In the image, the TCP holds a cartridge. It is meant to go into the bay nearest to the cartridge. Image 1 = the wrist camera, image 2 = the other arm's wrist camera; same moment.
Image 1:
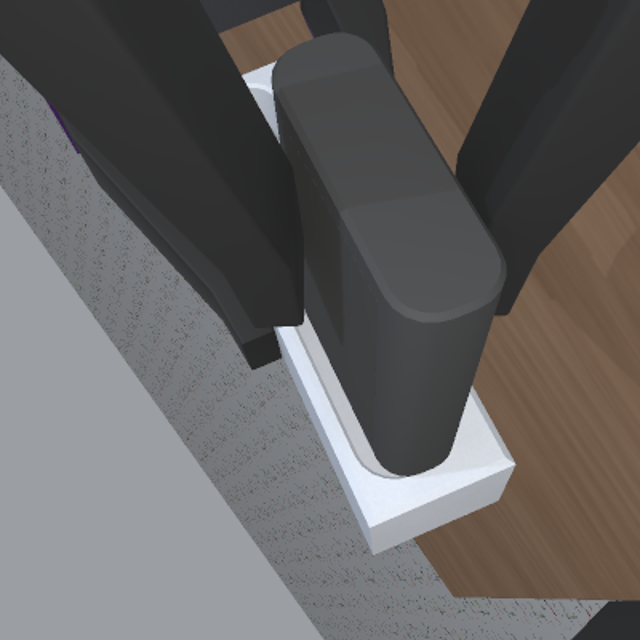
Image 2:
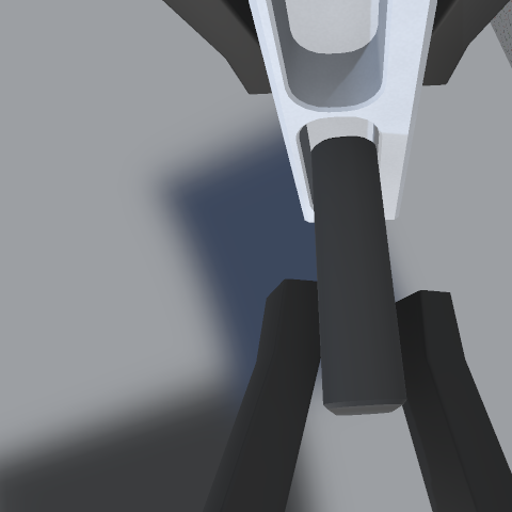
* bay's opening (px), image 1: (364, 360)
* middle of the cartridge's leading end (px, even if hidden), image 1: (374, 369)
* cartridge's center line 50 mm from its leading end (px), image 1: (379, 225)
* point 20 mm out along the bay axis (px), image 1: (360, 315)
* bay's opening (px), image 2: (341, 175)
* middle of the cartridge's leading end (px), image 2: (345, 184)
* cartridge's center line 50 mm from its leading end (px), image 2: (359, 352)
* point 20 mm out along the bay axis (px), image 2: (343, 236)
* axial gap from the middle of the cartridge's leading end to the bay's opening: 1 mm
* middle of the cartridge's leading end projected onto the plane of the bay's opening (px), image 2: (345, 181)
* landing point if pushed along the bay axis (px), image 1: (374, 371)
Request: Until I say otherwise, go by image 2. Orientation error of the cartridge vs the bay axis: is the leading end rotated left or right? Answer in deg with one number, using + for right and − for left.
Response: -3
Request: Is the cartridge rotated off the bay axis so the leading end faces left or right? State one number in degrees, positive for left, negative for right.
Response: 3
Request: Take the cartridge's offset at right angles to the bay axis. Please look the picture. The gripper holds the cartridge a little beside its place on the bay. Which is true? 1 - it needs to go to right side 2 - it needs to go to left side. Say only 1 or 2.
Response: 2
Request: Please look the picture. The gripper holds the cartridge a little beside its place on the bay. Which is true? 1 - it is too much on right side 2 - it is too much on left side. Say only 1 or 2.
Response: 1
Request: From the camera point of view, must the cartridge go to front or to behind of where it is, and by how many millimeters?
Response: To front, 4 mm
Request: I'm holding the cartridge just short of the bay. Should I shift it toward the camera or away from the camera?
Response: I should shift it toward the camera.
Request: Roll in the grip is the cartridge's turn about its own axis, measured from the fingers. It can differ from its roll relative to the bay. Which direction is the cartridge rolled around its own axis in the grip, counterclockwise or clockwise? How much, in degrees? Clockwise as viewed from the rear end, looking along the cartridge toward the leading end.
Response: counterclockwise, 23°
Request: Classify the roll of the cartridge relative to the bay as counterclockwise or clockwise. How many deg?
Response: 0°
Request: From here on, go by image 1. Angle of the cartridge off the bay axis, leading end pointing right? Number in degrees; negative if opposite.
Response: -2
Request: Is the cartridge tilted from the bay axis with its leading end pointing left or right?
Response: left
